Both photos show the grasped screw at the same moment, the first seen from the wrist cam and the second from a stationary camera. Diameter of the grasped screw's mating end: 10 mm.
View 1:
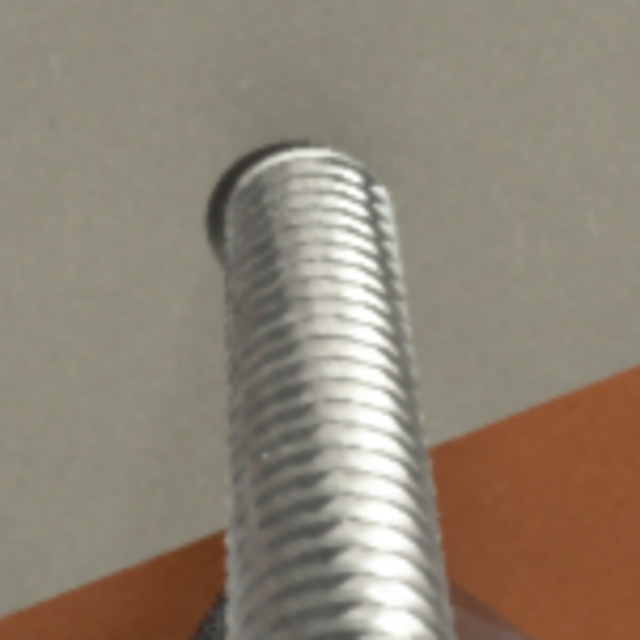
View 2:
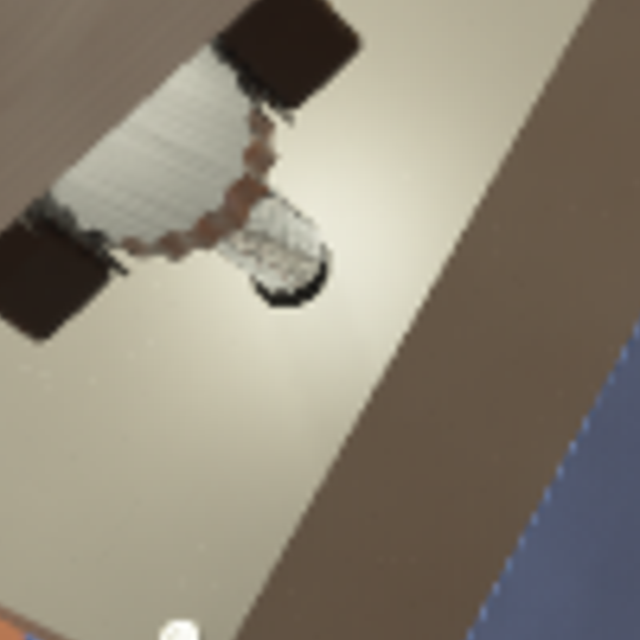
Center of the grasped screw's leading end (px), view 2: [286, 253]
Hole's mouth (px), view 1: [293, 221]
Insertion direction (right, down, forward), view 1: [-0.04, -0.34, 0.94]
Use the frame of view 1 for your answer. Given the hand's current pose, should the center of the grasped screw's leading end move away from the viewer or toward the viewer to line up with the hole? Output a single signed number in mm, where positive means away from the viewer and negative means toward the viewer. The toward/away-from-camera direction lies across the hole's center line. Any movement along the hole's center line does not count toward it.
1.2
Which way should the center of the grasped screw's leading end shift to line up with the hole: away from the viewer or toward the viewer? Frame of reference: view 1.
Away
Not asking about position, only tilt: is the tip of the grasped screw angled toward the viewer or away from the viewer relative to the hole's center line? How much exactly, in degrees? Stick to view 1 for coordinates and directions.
8 degrees toward
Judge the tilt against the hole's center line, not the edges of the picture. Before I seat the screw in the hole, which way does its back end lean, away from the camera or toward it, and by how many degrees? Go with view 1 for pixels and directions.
Away from the camera, by 8 degrees.
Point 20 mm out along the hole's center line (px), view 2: [230, 214]
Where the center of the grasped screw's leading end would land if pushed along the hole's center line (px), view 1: [307, 202]
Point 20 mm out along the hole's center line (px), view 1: [305, 406]
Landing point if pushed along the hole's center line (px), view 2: [290, 257]
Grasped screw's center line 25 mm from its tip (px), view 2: [227, 204]
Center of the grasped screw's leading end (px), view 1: [308, 215]
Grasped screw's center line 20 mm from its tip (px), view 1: [326, 448]
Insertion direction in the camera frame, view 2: [0.14, 0.39, 0.91]
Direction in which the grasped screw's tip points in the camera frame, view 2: [0.05, 0.30, 0.95]
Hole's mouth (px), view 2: [290, 268]
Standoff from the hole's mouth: 1.7 mm
